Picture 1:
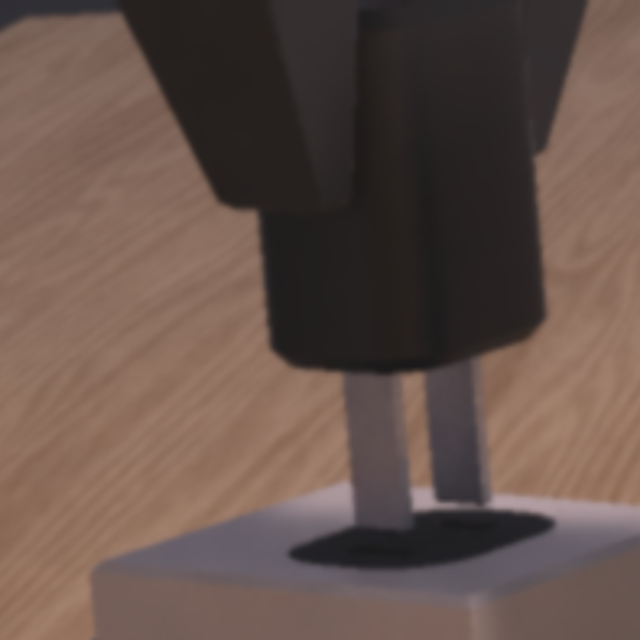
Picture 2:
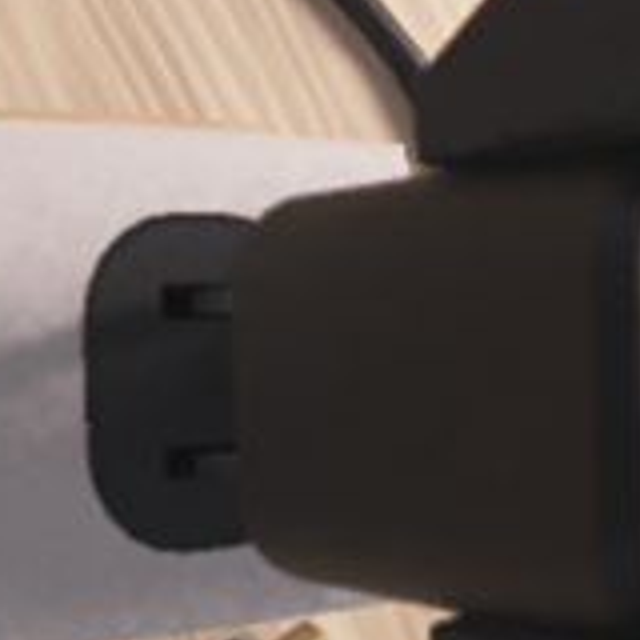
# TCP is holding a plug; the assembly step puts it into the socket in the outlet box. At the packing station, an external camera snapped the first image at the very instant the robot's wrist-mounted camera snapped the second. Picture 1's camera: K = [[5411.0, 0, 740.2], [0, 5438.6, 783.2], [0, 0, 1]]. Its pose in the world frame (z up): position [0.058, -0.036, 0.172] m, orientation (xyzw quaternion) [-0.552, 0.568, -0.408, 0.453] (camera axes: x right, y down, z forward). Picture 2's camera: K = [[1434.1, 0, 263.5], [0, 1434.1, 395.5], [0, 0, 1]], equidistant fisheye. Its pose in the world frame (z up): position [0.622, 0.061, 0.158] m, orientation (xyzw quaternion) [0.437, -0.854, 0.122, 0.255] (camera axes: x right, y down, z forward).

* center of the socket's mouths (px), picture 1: (422, 537)
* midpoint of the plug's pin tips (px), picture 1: (424, 516)
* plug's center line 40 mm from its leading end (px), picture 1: (390, 116)
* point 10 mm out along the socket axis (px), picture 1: (414, 439)
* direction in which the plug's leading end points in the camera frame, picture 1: [0.07, 0.96, 0.26]
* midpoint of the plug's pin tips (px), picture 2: (226, 382)
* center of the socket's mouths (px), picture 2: (207, 381)
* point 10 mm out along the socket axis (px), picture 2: (276, 382)
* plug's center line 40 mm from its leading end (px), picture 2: (595, 390)
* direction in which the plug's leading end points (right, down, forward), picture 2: [-0.54, -0.02, 0.84]
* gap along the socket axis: 2.2 mm
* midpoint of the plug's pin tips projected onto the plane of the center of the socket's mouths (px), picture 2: (212, 382)
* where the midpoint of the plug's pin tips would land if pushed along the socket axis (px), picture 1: (426, 538)
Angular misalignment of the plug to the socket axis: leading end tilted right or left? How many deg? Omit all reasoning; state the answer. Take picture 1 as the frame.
0°
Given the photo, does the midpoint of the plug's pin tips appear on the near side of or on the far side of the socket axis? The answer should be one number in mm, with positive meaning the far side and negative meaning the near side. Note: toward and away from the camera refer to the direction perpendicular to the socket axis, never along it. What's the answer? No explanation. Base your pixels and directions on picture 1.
-0.3
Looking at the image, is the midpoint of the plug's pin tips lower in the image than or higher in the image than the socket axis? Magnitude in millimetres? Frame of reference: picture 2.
0.0 mm
